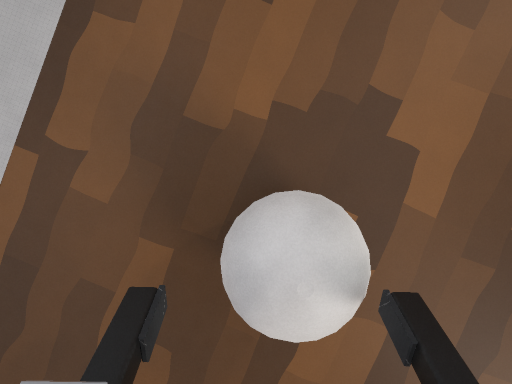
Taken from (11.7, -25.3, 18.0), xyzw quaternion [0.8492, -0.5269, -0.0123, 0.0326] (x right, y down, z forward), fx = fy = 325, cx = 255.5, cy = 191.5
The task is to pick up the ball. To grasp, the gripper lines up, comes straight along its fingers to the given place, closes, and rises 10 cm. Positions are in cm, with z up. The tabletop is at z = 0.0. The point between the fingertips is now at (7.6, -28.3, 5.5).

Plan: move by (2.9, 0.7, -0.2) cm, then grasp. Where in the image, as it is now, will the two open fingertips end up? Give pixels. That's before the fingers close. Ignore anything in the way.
(183, 220) and (395, 225)

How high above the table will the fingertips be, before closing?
5.3 cm

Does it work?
No
